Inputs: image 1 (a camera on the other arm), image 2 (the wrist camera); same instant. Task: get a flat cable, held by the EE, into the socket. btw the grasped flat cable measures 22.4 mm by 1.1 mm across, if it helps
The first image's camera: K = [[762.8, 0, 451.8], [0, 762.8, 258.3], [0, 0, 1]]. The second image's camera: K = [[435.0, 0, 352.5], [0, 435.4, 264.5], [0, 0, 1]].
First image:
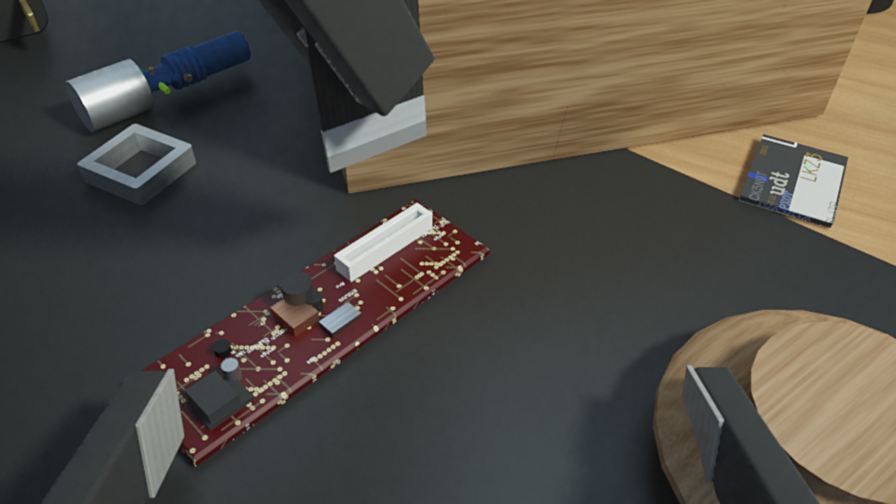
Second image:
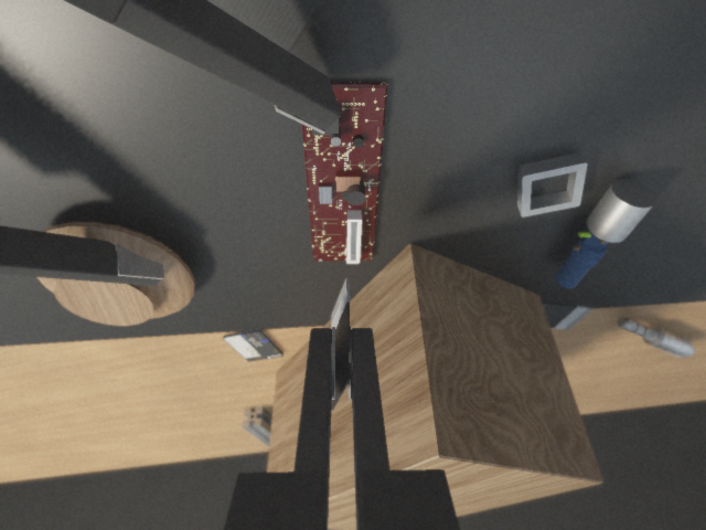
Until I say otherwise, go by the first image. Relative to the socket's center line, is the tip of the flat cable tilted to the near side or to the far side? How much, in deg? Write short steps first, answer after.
Tip at (378, 152)
10 mm back along its center line: (373, 112)
If it were straight, that would be at (375, 111)
The difference has a component of 0.8 px to the near side
At about 2.88 px/mm, that's 0.8 / 2.88 = 0.3 mm
Its rear end leans asin(0.3 / 10) = 2° that way, so its tip points to the far side
Answer: far side, 2 degrees
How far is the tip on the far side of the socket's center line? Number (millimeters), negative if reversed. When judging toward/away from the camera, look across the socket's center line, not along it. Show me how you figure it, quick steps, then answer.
The first image: tip at (378, 152), socket at (384, 233)
The second image: tip at (340, 297), socket at (354, 242)
Let g be the gap along the axis, d the offset away from the first image's camera, and s the offset to the right in the first image
s ≈ -0.1 mm
In the first image it looks 16.9 mm out along the axis: 0.73 g + 0.68 d = 16.9
In the second image it looks -5.5 mm across the axis (right is positive): 0.75 d - 0.66 s = -5.5
Solving: g = 30.1 mm, d = -7.4 mm
Answer: -7.4
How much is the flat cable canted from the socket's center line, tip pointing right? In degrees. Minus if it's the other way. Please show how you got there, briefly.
Tip at (378, 152)
10 mm back along its center line: (373, 112)
If it were straight, that would be at (375, 111)
The difference has a component of 1.9 px left
At about 5.07 px/mm, that's 1.9 / 5.07 = 0.4 mm
Its rear end leans asin(0.4 / 10) = 2° that way, so its tip points right
Answer: +2
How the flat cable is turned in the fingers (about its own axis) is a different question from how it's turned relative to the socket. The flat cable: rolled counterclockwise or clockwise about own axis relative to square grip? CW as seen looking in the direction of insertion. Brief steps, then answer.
Across its tip, its midline runs from (329, 171) to (425, 134)
Square in the fingers, that would run from (336, 177) to (417, 128)
So it's rolled about 14° clockwise
Answer: clockwise
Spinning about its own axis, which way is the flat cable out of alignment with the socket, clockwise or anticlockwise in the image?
It's out clockwise.
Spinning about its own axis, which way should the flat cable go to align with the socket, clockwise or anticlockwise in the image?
It should go anticlockwise.
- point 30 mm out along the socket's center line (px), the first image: (377, 131)
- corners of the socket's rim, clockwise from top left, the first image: (343, 255), (416, 208), (423, 213), (350, 260)
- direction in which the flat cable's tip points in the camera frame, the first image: [0.02, 0.69, 0.73]
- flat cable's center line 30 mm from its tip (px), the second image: (340, 374)
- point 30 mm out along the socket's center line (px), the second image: (355, 304)
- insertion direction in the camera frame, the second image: [-0.02, -0.78, 0.62]
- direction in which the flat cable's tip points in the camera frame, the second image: [-0.02, -0.76, 0.65]
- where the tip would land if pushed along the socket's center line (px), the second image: (340, 234)
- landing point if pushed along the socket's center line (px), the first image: (385, 255)
